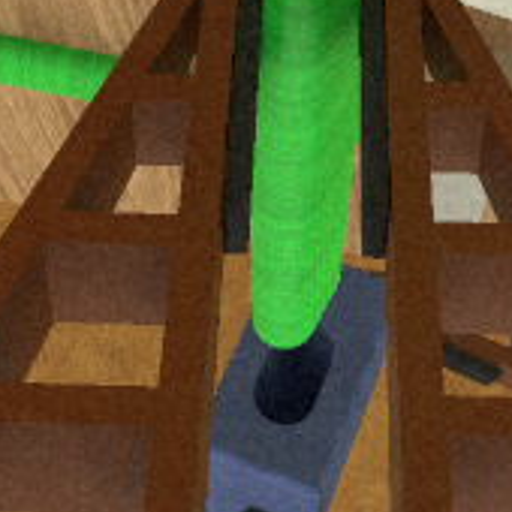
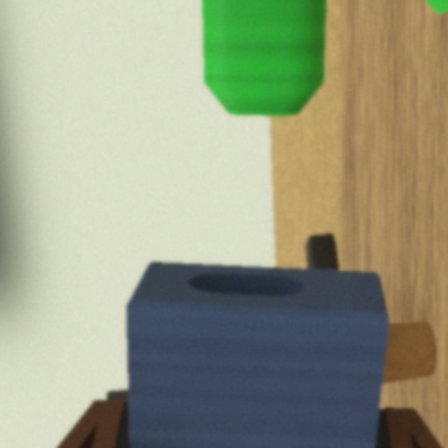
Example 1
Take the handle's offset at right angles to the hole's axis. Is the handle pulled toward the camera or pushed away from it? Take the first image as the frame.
pushed
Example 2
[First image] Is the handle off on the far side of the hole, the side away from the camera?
Yes
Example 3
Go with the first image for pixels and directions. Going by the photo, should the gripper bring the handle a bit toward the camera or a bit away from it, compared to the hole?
A bit toward the camera, 2 mm.
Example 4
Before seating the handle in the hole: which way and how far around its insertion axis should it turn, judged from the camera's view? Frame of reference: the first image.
counterclockwise 6°
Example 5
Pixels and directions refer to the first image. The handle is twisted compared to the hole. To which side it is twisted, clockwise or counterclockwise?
Clockwise
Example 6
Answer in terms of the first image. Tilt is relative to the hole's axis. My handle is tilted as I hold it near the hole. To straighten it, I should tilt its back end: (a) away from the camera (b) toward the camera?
a
